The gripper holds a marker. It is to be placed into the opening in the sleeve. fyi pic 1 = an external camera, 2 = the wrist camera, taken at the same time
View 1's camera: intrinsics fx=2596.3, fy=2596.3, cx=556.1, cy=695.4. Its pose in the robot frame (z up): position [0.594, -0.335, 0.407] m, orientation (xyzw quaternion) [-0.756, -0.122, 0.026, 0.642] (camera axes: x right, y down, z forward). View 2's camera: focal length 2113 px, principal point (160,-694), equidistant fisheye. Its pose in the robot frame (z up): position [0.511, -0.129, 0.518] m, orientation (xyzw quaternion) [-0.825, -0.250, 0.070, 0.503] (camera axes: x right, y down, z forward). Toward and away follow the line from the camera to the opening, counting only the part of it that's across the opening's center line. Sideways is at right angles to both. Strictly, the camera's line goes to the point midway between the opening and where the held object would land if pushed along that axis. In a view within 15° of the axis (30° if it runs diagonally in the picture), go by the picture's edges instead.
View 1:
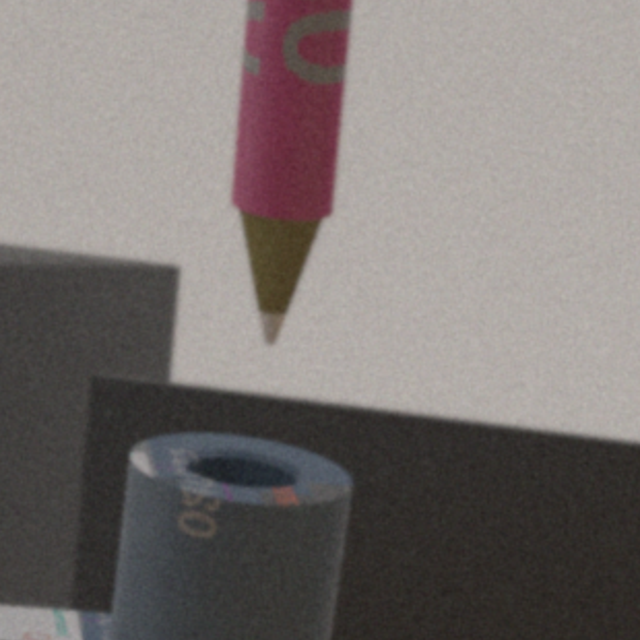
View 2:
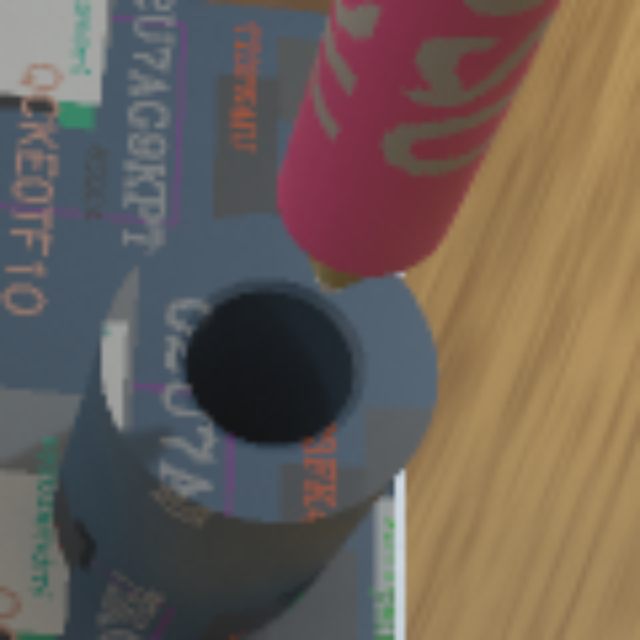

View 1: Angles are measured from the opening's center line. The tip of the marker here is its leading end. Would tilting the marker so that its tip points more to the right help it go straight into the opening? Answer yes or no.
no
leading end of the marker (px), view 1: (269,344)
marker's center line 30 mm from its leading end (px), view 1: (292,91)
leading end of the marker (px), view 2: (328,286)
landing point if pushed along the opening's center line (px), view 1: (253,468)
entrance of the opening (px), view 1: (242,468)
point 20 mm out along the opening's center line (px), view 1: (263,307)
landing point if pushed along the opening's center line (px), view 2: (289,360)
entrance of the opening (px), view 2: (271,364)

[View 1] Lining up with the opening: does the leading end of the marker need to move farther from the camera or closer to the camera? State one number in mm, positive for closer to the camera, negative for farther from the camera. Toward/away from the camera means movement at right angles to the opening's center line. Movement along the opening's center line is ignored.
1
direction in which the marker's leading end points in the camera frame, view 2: [-0.09, 0.75, 0.66]

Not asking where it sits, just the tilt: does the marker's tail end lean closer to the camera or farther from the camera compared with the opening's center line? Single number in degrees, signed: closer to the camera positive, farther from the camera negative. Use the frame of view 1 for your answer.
1

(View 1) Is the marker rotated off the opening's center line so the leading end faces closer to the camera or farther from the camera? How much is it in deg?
farther, 1°
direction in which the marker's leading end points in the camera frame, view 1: [-0.13, 0.92, 0.38]

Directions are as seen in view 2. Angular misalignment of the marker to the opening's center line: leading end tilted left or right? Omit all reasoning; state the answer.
right

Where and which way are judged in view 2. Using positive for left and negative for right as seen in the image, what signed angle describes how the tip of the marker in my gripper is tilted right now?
-2°
